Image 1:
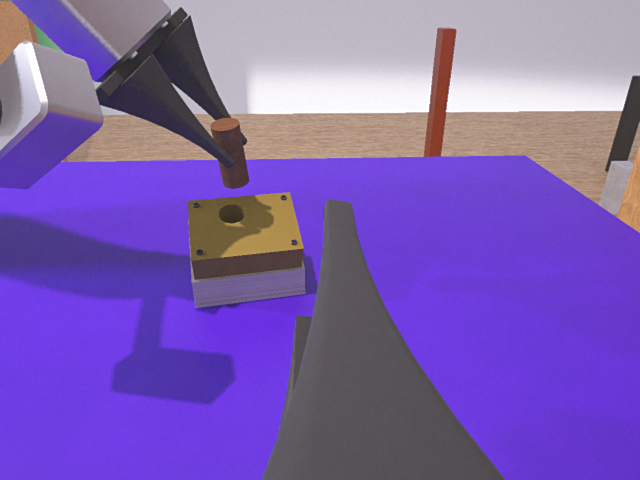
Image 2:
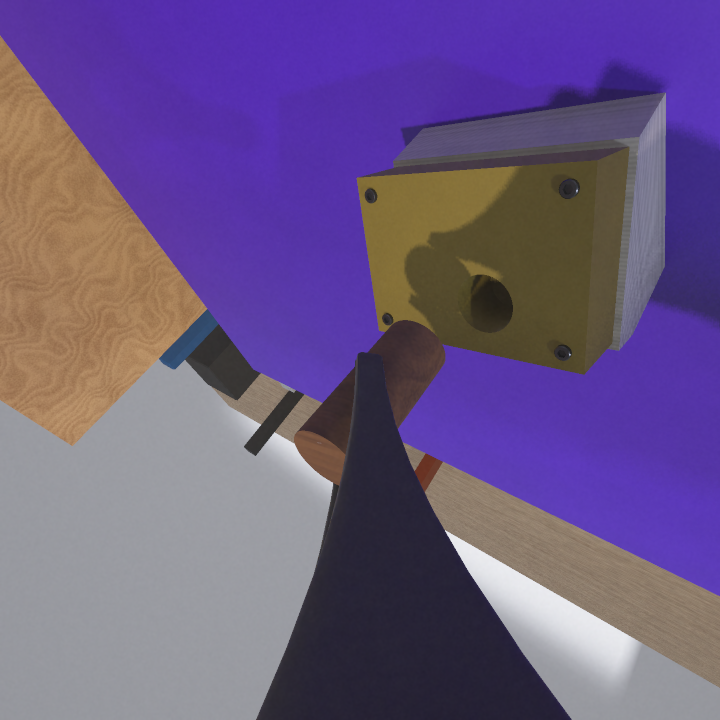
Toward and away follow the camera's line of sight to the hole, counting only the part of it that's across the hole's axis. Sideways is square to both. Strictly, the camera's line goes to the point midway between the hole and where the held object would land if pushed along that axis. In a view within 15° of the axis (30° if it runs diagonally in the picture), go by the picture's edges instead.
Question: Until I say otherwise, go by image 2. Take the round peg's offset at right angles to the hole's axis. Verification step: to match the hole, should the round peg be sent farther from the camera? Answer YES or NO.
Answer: NO
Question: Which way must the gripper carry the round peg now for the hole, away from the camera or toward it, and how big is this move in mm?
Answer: Toward the camera, 4.8 mm.
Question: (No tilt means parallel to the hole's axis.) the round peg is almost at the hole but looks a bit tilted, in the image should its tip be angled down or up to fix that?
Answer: its tip should be angled down.
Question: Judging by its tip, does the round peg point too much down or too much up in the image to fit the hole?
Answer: up
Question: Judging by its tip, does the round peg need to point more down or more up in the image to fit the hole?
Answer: down
